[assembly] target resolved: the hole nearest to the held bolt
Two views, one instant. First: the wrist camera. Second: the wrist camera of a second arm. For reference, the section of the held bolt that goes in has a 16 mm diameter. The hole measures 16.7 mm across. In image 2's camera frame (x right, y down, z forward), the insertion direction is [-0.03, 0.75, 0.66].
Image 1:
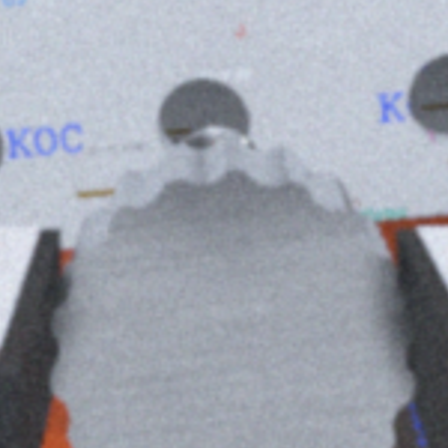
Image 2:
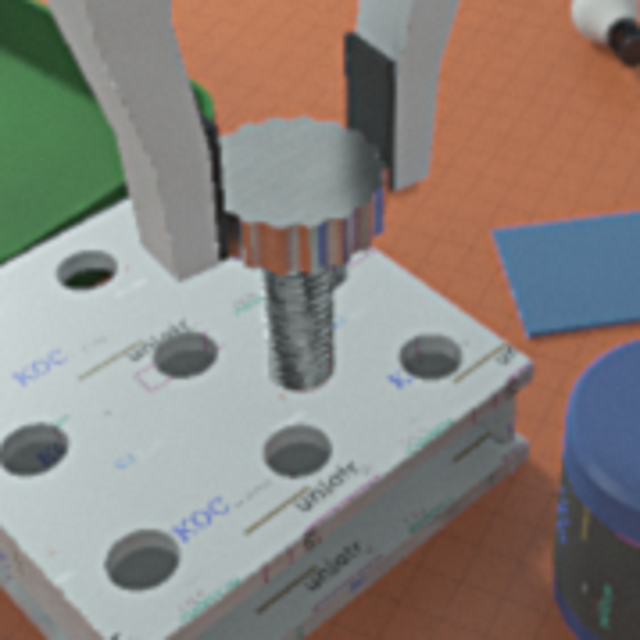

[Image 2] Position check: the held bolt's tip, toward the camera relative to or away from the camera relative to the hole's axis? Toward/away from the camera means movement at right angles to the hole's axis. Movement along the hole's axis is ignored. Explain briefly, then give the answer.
Image 2: tip at [301, 370], hole at [297, 450]
Image 1: tip at [217, 176], hole at [203, 125]
Let g be the gap along the axis, d the offset away from image 2's camera, and s the offset to the right in image 2
s ≈ 2.6 mm
In image 2 it looks 17.9 mm out along the axis: 0.64 g + 0.76 d = 17.9
In image 1 it looks 7.2 mm out along the axis: 0.3 g - 0.88 d + 0.36 s = 7.2
Solving: g = 25.9 mm, d = 1.7 mm
Answer: away
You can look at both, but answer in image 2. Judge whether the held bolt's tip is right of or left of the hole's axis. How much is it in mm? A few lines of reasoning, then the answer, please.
Tip at [301, 370], hole at [297, 450]
Gap along the axis ≈ 25.9 mm
Pushed straight in, it lands at [307, 444]
Its miss has a component of 11.1 px right
Scale that way ≈ 4.22 px/mm
Offset = 11.1 / 4.22 = 2.6 mm
Answer: right, 2.6 mm
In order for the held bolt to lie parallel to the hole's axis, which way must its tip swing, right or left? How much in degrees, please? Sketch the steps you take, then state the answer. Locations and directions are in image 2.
Tip at [301, 370]
50 mm back along its center line: [293, 195]
If it were straight, that would be at [285, 203]
The difference has a component of 9.0 px right
At about 4.92 px/mm, that's 9.0 / 4.92 = 1.8 mm
Its rear end leans asin(1.8 / 50) = 2° that way, so its tip points left
Answer: right, 2 degrees
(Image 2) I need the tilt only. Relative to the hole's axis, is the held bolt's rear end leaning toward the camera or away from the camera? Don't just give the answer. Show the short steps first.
Tip at [301, 370]
50 mm back along its center line: [293, 195]
If it were straight, that would be at [285, 203]
The difference has a component of 7.3 px away from the camera
At about 3.12 px/mm, that's 7.3 / 3.12 = 2.3 mm
Its rear end leans asin(2.3 / 50) = 3° that way, so its tip points toward the camera
Answer: away
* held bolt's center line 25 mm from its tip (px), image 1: [222, 238]
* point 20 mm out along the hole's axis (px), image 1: [198, 163]
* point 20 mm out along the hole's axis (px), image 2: [291, 394]
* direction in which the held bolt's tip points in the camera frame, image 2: [-0.05, 0.78, 0.62]
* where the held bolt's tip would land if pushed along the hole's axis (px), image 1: [221, 124]
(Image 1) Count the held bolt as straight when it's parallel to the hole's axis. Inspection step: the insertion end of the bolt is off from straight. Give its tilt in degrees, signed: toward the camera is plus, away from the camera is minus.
-2°
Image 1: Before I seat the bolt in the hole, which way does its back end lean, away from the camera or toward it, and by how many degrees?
Toward the camera, by 2 degrees.
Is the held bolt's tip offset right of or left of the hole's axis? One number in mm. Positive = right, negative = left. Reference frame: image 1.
3.1
